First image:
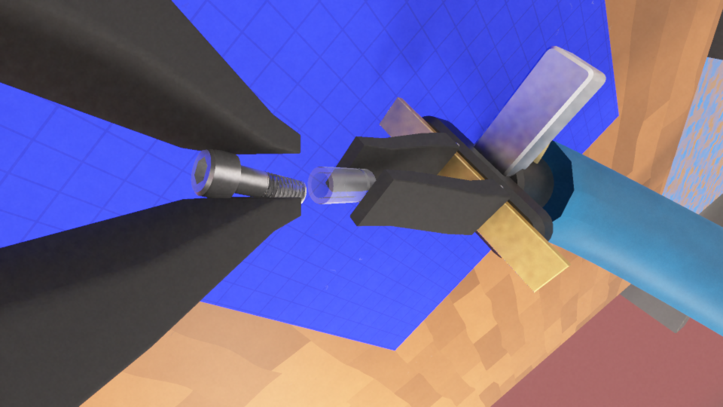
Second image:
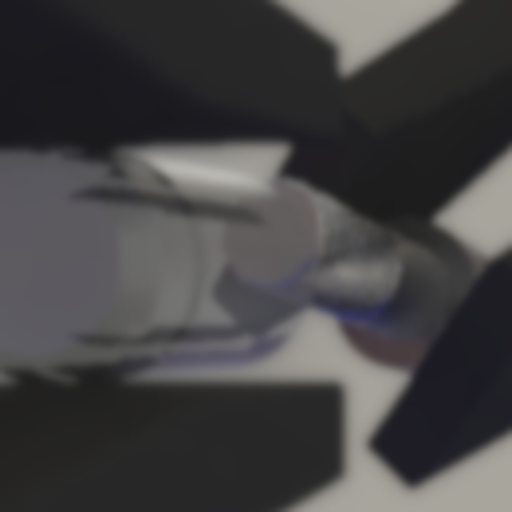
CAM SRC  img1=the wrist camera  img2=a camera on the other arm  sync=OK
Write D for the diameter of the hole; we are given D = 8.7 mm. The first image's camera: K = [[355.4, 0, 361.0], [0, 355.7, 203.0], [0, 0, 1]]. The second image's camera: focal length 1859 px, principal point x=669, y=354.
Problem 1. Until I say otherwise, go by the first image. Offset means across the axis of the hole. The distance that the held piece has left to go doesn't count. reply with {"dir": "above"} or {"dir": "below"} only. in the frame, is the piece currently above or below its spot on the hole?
{"dir": "below"}

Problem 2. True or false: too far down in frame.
True

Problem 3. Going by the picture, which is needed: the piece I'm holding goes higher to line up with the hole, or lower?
higher

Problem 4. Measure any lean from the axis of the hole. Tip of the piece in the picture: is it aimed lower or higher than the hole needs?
lower

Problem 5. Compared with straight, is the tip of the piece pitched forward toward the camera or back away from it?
The tip is pitched forward toward the camera.

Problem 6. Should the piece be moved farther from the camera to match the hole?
Yes

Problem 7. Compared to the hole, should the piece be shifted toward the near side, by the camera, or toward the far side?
Toward the far side, 1.7 mm.
